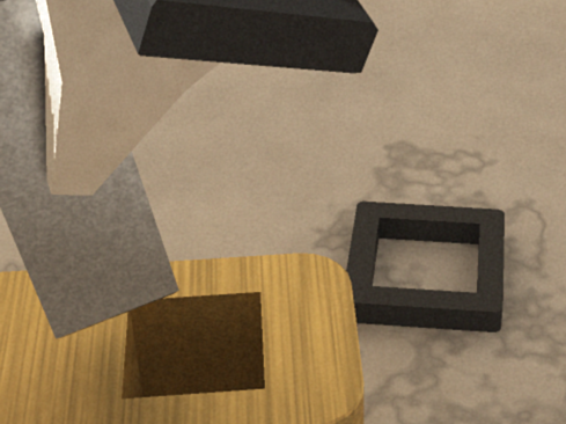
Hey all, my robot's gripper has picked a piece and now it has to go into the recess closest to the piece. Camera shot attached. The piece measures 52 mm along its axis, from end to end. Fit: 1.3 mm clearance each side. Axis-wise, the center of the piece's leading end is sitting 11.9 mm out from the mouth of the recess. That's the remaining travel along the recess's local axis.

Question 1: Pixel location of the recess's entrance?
(194, 343)
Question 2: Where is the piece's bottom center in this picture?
(106, 283)
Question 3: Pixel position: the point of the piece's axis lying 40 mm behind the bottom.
(18, 52)
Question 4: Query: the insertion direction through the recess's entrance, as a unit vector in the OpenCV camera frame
[0.00, 0.80, 0.60]
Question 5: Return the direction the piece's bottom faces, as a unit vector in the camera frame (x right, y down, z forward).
[0.18, 0.82, 0.55]
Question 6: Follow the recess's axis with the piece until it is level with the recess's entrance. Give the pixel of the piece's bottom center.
(115, 341)
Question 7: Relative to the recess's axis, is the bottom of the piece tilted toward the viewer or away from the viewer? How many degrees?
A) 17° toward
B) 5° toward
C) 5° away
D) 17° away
B
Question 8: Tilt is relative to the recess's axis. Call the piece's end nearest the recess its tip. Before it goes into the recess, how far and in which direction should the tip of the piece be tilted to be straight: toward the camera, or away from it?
5° away from the camera
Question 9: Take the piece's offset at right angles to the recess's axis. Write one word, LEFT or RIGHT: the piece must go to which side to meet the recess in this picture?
RIGHT
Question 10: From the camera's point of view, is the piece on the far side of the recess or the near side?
The far side
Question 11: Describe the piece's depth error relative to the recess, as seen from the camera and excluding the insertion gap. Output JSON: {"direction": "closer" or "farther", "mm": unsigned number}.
{"direction": "farther", "mm": 3.1}
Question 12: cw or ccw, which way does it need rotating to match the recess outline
cw
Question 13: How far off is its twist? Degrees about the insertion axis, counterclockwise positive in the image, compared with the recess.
+17
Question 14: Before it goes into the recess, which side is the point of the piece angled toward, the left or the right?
It's angled toward the right.
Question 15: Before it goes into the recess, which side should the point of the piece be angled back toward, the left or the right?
It should be angled back toward the left.
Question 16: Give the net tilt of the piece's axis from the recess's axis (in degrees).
11°
